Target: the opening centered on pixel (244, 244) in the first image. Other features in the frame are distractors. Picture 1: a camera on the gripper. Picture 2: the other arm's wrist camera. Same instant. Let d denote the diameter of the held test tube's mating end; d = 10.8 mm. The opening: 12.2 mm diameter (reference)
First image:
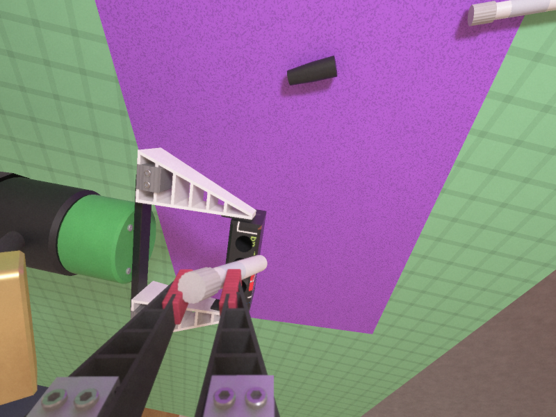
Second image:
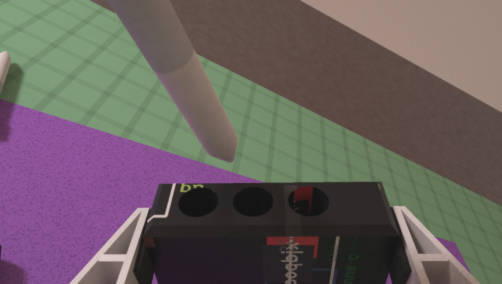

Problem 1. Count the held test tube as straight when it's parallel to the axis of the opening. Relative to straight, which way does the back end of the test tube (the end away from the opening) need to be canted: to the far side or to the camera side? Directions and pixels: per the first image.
Far side

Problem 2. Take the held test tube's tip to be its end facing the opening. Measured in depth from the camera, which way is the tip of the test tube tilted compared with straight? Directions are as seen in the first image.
Away from the camera

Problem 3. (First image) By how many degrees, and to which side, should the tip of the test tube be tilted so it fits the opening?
18° to the left

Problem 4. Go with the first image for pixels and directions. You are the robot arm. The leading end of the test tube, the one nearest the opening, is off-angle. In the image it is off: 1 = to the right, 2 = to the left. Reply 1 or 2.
1

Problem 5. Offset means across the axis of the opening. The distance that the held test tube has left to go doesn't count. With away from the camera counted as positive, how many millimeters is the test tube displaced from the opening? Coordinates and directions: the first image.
6.3 mm

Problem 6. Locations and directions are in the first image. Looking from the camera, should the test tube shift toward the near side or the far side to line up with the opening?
Near side

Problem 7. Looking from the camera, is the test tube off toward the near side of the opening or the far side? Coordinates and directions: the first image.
Far side

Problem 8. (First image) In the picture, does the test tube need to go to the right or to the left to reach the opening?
It needs to go to the left.

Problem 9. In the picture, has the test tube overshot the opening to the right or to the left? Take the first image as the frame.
It has overshot to the right.

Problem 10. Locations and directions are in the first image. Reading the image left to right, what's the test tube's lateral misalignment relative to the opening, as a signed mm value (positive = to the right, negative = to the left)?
+17.0 mm
